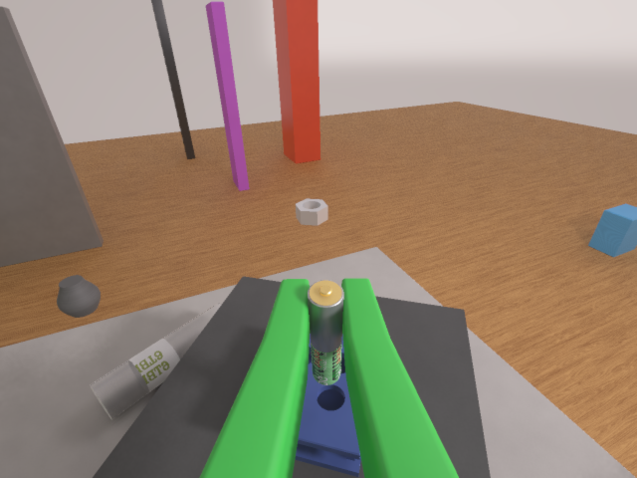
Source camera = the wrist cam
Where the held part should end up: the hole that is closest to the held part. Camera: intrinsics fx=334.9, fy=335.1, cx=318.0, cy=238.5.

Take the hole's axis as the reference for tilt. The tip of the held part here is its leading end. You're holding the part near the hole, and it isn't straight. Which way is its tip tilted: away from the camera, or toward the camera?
away

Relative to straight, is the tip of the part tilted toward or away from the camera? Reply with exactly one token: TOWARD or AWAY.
AWAY

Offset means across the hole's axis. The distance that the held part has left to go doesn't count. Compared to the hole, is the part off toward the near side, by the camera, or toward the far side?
Toward the far side, 2 mm.

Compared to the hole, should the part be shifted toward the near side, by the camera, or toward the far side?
Toward the near side, 2 mm.

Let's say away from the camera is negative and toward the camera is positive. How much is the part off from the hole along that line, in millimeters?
-2 mm

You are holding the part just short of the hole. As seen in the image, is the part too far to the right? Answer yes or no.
No

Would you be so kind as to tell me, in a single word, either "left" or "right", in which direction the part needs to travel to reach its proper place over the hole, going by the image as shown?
right
